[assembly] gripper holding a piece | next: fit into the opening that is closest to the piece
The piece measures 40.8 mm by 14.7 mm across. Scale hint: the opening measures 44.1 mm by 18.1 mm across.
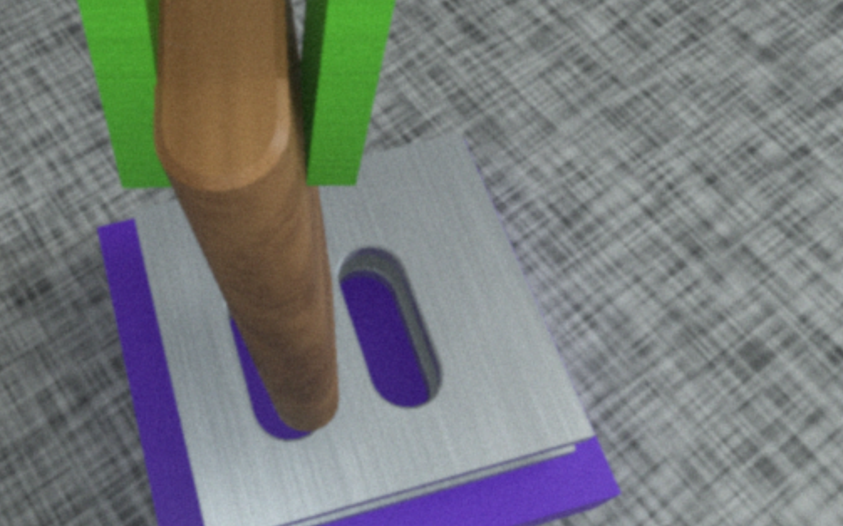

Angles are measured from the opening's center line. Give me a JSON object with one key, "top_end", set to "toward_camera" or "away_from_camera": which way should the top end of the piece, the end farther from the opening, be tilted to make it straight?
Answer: {"top_end": "away_from_camera"}
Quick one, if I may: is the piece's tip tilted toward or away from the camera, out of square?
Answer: Away
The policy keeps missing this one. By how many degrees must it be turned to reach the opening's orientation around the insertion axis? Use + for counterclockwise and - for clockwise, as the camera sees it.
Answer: 14°
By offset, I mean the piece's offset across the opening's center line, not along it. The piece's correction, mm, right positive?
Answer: -7.0 mm
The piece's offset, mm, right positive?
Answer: 7.0 mm
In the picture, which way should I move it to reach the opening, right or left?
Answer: left
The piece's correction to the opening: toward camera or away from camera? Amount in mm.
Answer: Away from camera, 4.5 mm.
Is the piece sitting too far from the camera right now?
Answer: No
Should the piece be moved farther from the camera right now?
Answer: Yes
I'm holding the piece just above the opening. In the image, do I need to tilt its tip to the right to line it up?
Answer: No
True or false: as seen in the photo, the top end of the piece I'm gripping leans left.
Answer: True
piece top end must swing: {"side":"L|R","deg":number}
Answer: {"side":"R","deg":7}
